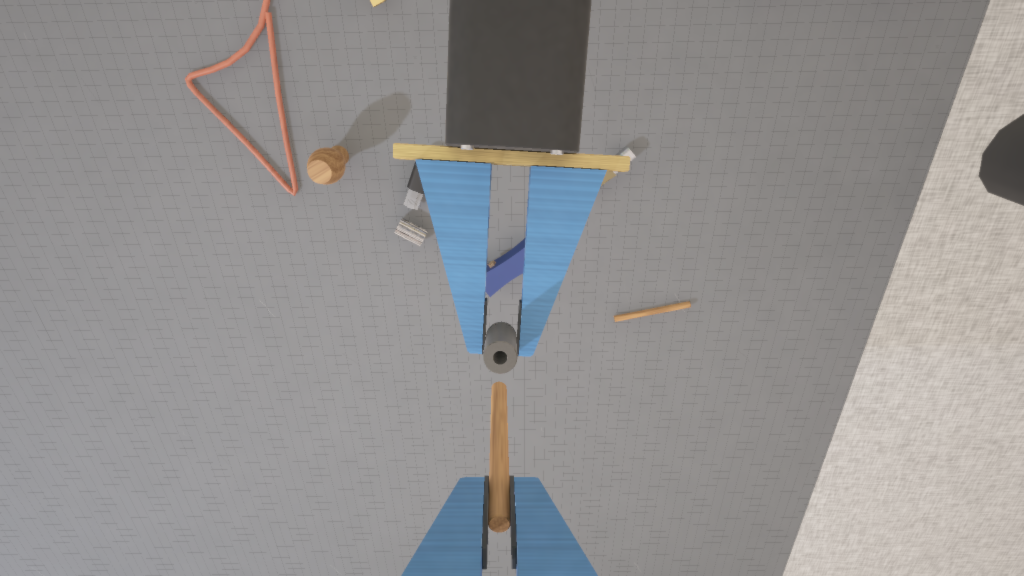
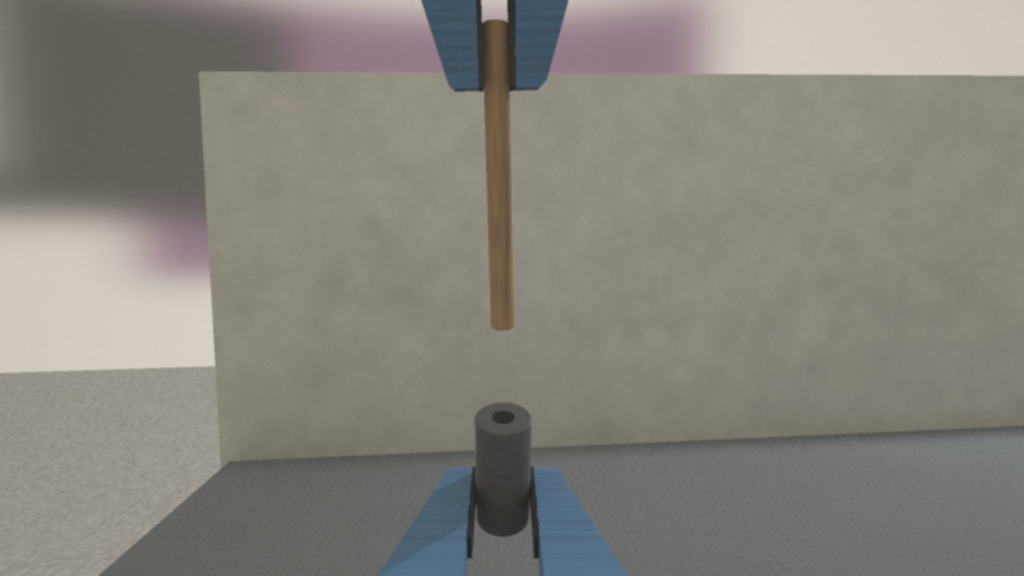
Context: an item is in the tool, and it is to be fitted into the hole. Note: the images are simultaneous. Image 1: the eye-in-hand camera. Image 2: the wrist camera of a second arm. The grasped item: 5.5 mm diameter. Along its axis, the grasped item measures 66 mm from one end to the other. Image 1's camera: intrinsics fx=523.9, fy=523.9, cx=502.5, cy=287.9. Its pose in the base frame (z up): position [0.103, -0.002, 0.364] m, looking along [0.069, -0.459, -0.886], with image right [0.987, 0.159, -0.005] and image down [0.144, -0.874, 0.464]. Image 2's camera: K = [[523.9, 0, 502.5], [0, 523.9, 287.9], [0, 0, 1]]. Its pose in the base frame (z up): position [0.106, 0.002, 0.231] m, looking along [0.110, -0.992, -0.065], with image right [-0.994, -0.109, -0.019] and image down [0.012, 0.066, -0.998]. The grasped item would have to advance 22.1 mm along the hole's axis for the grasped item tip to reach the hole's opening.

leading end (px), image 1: (499, 388)
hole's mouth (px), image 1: (500, 357)
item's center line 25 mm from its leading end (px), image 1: (499, 427)
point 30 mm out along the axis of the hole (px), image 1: (498, 385)
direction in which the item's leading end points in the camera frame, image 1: [-0.01, -0.32, 0.95]
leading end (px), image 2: (502, 327)
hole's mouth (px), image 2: (503, 417)
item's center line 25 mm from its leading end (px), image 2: (499, 220)
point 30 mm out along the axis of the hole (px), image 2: (503, 302)
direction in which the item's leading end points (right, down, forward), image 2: [0.02, 0.98, 0.22]
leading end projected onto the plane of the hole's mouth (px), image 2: (502, 407)
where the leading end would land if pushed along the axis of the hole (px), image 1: (500, 367)

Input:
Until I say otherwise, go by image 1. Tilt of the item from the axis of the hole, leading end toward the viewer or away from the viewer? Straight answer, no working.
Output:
toward

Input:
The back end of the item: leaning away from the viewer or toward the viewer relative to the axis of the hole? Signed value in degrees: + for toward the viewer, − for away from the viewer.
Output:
-8

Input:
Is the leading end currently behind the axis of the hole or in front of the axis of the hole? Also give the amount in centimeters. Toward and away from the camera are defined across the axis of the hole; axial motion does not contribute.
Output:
0.40 cm behind

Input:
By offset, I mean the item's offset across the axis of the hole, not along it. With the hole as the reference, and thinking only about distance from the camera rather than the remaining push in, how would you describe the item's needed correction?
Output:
Closer to the camera
